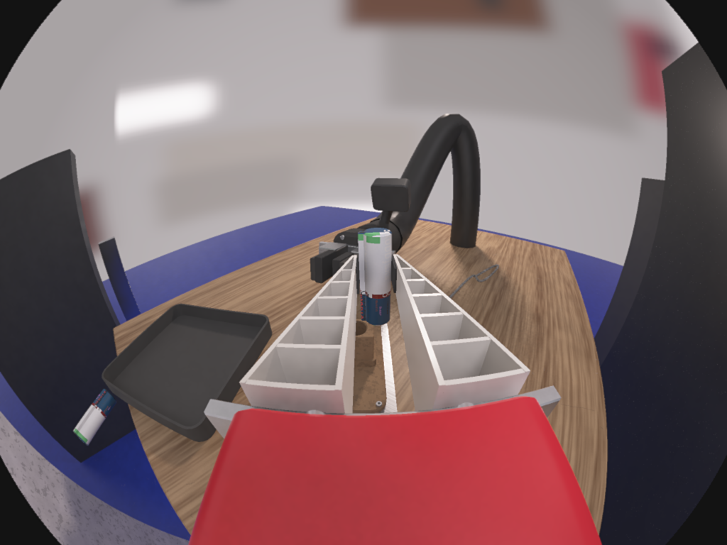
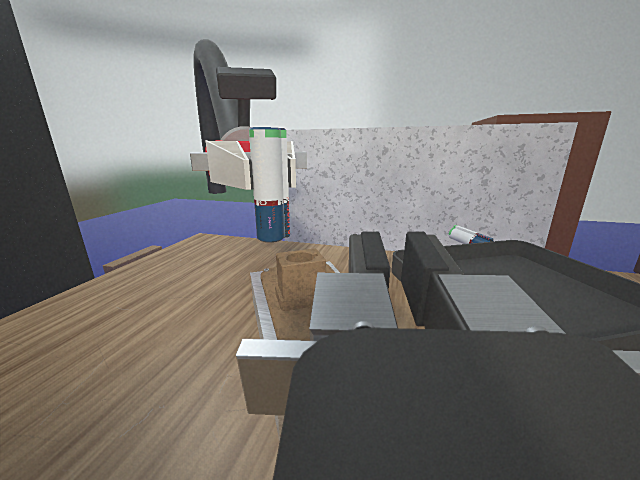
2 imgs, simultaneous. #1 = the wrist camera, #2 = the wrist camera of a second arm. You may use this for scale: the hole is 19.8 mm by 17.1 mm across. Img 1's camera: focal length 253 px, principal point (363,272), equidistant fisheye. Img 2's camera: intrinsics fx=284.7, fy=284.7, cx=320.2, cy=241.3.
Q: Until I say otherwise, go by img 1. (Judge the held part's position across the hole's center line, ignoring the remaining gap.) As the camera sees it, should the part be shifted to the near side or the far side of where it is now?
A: the far side
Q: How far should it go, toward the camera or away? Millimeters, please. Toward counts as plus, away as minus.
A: -6.0 mm
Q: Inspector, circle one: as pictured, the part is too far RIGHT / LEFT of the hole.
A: Right
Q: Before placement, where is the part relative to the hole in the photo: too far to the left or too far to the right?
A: It's too far to the right.
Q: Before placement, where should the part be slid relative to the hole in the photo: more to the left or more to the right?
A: It should be slid more to the left.
